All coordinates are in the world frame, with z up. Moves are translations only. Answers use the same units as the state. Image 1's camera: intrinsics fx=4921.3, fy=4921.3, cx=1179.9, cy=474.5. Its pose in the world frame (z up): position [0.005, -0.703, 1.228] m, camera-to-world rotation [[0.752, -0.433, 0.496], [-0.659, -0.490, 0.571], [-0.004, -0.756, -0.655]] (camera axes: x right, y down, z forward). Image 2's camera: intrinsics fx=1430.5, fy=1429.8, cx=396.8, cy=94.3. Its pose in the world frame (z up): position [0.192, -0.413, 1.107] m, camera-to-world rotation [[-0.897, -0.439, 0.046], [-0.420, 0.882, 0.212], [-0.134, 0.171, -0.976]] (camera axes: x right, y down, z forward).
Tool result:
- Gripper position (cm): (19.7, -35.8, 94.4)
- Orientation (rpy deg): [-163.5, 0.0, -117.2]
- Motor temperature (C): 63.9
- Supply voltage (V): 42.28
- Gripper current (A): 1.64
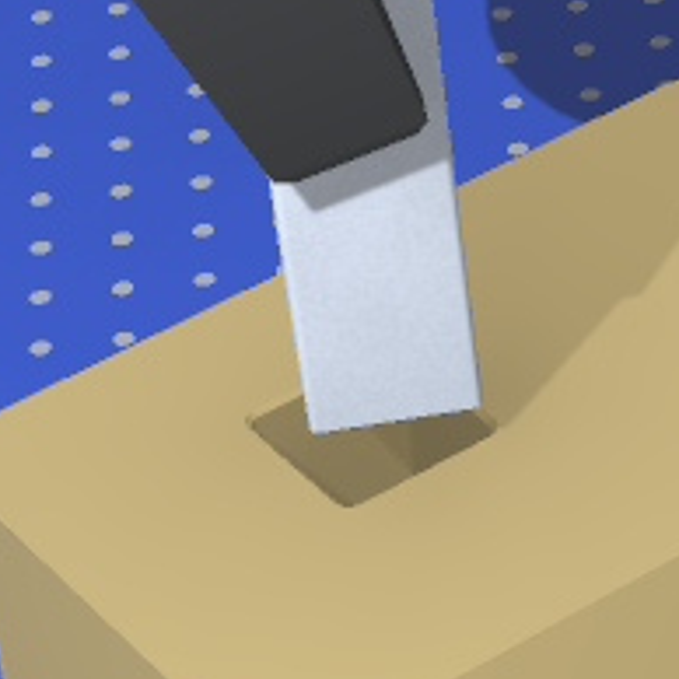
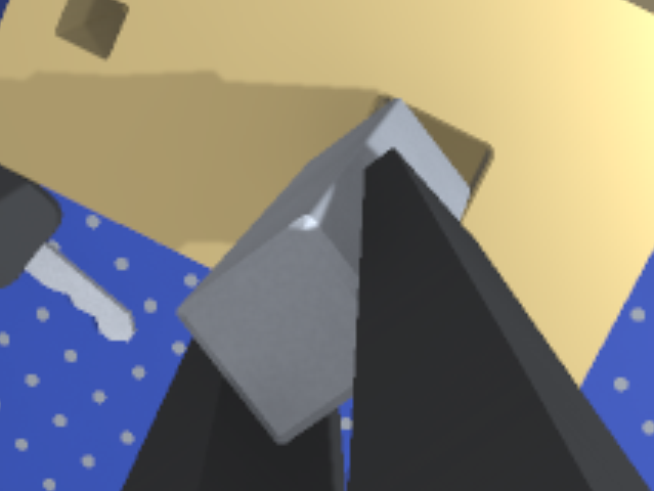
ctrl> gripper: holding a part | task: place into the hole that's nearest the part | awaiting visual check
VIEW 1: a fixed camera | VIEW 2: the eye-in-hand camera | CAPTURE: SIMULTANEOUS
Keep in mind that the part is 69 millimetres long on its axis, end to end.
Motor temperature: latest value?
63.9 C
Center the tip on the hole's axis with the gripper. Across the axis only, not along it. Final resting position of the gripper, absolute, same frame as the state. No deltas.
(19.4, -35.8, 94.4)
